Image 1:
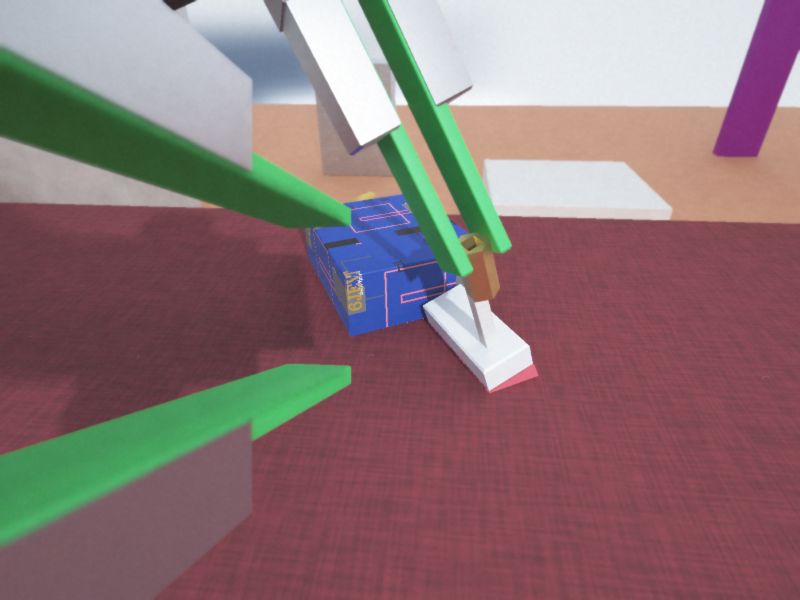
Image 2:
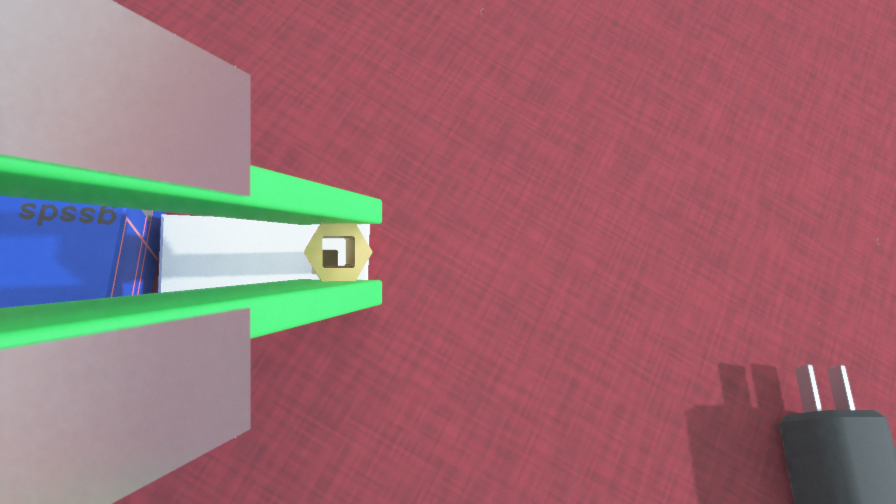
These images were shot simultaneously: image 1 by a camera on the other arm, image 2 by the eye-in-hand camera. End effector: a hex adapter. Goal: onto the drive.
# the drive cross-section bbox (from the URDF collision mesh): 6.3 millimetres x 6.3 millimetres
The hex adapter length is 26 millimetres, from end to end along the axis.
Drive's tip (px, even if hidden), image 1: (476, 293)
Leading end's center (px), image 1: (483, 291)
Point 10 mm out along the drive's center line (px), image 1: (471, 275)
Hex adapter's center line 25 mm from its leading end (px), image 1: (471, 244)
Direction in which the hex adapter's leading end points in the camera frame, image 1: [0.29, 0.70, 0.65]
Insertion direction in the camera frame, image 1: [0.30, 0.73, 0.62]
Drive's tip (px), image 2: (325, 262)
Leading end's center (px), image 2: (331, 251)
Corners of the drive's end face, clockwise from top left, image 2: (312, 248), (338, 249), (337, 275), (311, 274)
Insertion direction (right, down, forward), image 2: [-0.20, 0.02, 0.98]
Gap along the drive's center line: 0.000 m
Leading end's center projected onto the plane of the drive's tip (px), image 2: (331, 252)
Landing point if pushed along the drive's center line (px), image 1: (483, 292)

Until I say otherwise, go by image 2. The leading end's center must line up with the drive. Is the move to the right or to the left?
Left

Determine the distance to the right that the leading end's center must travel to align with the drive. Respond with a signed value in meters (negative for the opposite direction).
-0.002

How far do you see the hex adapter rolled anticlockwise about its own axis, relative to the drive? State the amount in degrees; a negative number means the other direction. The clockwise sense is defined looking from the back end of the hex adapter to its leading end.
+2

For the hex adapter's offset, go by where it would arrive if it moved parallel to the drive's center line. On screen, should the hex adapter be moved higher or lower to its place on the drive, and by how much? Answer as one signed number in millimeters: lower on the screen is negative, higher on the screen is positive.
-3 mm

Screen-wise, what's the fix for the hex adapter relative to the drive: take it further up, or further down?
Take it further down on the screen.

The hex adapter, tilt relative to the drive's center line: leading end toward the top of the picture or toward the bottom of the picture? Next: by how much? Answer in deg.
Up, 1 degree

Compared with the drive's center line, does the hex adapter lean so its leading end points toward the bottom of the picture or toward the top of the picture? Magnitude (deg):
Up, 1 degree

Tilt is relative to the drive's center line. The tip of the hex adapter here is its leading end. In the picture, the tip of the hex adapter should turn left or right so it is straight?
right

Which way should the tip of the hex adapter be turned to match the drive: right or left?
Right

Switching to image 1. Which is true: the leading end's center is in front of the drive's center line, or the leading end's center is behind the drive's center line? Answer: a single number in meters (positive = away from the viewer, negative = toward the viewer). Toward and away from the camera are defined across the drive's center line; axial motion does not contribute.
0.000
